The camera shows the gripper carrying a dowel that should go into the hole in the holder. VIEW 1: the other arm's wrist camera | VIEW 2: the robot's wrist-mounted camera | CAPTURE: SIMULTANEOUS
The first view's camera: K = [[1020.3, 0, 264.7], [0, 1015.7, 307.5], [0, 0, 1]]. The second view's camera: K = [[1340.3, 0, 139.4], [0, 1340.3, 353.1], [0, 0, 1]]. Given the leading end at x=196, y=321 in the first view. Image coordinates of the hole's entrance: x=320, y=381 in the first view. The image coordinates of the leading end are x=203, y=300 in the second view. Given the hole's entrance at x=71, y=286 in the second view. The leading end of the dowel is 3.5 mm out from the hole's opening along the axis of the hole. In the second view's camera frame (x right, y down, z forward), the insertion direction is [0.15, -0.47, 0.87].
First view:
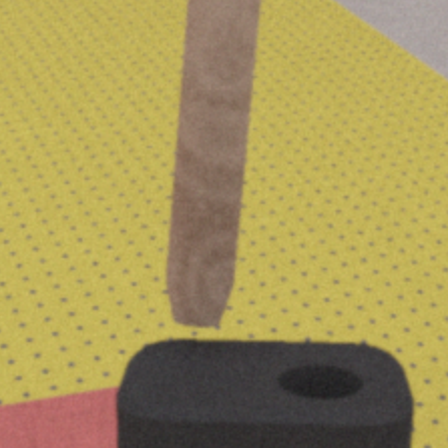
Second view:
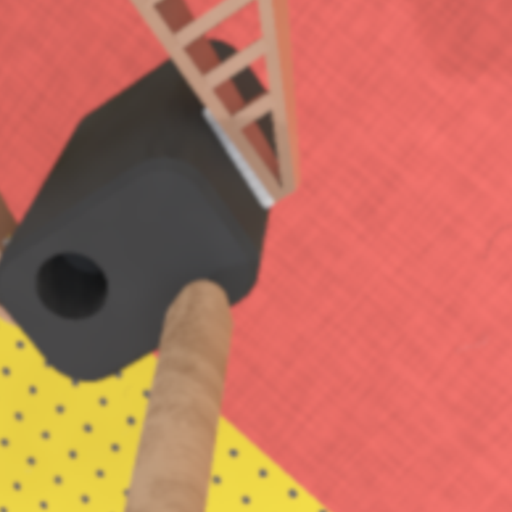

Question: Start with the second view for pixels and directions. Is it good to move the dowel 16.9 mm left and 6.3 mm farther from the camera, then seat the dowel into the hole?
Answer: Not yet. Swing the dowel's back end 3° left and 7° closer to the camera, pivoting on its leading end. Then make that move, and guide it straight in.
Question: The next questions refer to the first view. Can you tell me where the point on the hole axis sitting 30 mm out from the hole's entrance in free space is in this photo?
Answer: x=331, y=123
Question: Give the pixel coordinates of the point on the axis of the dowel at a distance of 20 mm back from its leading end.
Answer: x=210, y=160
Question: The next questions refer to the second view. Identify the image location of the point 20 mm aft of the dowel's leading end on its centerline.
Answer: x=186, y=395
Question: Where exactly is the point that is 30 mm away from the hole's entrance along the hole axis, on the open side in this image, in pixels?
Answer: x=21, y=399
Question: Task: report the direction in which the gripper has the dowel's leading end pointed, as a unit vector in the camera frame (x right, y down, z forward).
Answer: [0.14, -0.59, 0.80]
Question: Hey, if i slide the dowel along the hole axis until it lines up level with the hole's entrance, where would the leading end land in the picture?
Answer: x=206, y=288
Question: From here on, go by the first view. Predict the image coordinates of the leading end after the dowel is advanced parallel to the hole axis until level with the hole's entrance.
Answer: x=196, y=347
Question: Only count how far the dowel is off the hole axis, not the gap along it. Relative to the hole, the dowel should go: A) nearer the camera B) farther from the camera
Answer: A
